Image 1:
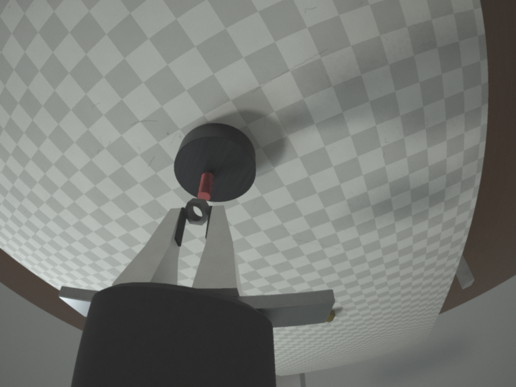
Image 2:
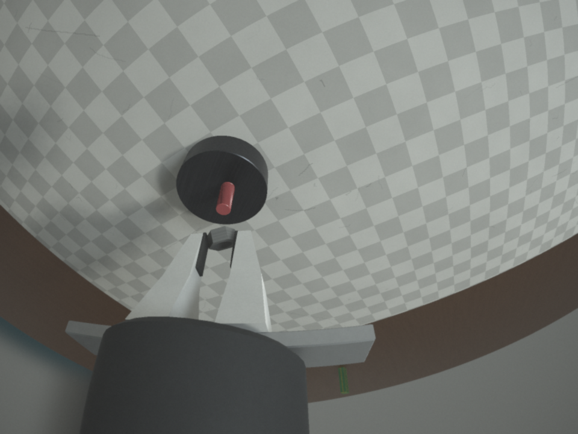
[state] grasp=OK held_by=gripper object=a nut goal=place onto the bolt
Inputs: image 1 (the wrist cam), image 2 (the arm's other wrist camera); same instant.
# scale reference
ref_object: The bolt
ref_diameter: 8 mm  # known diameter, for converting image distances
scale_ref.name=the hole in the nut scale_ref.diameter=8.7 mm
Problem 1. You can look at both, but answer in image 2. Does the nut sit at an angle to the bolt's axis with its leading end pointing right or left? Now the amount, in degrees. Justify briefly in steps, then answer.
Leading end at x=220, y=232
10 mm back along its center line: x=224, y=251
If it were straight, that would be at x=217, y=247
The difference has a component of 7.8 px right
At about 2.1 px/mm, that's 7.8 / 2.1 = 3.7 mm
Its back end leans asin(3.7 / 10) = 22° that way, so its leading end points left
Answer: Left, 22°

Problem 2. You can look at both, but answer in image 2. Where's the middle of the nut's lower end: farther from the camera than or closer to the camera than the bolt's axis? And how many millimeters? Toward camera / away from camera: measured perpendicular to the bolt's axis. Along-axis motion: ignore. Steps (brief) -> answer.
Image 2: leading end at x=220, y=232, bolt at x=223, y=209
Image 1: leading end at x=200, y=209, bolt at x=204, y=196
Let g be the gap along the axis, d the offset away from image 2's camera, and s the offset to the right in image 2
s ≈ 1.0 mm
In image 2 it looks 11.2 mm out along the axis: 0.68 g + 0.74 d = 11.2
In image 1 it looks 7.1 mm out along the axis: 0.7 g - 0.71 d - 0.02 s = 7.1
Solving: g = 13.2 mm, d = 3.0 mm
Answer: Farther, 3.0 mm

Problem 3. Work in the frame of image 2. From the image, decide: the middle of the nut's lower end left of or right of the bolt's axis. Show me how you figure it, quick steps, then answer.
Leading end at x=220, y=232, bolt at x=223, y=209
Gap along the axis ≈ 13.3 mm
Pushed straight on, it lands at x=224, y=214
Its miss has a component of 1.8 px right
Scale that way ≈ 1.91 px/mm
Offset = 1.8 / 1.91 = 0.9 mm
Answer: Right

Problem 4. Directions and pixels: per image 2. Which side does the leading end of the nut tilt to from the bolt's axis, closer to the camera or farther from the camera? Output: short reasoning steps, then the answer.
Leading end at x=220, y=232
10 mm back along its center line: x=224, y=251
If it were straight, that would be at x=217, y=247
The difference has a component of 3.9 px farther from the camera
At about 1.35 px/mm, that's 3.9 / 1.35 = 2.9 mm
Its back end leans asin(2.9 / 10) = 17° that way, so its leading end points closer to the camera
Answer: Closer

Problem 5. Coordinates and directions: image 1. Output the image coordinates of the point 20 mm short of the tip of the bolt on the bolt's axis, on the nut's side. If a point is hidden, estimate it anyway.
x=199, y=222

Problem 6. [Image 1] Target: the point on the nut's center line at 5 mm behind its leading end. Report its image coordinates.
x=196, y=212

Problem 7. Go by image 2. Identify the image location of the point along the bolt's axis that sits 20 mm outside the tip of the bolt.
x=217, y=238

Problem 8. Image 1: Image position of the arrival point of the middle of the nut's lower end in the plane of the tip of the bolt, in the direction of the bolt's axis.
x=203, y=192

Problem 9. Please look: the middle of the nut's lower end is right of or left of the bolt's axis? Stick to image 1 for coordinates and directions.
Left

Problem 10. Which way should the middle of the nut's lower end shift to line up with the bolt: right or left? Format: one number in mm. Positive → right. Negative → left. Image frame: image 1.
0.9
